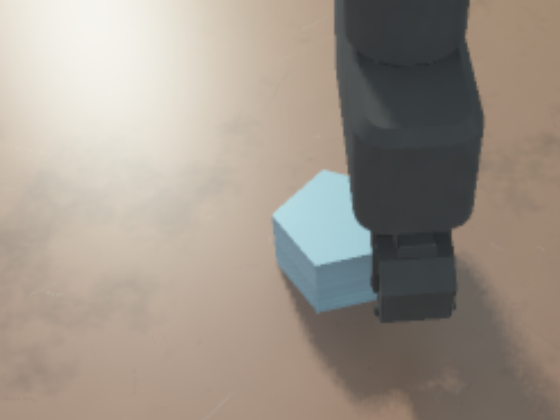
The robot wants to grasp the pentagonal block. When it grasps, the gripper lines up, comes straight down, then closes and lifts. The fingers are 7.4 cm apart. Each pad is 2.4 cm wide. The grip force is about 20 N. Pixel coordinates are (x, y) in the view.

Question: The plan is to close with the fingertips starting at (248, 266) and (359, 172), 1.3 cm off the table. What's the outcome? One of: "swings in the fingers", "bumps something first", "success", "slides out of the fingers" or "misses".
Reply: success
